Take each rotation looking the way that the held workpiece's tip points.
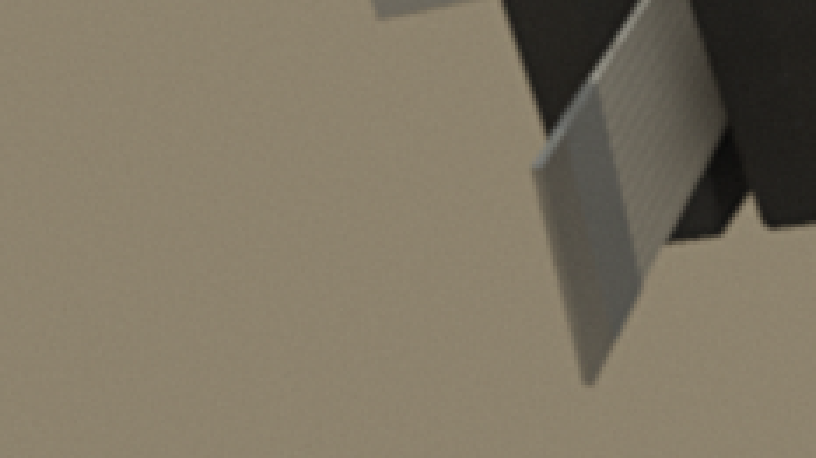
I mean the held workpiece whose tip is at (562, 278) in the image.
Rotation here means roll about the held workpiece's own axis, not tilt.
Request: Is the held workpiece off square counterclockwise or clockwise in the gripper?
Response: counterclockwise
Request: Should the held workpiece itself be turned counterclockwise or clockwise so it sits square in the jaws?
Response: clockwise
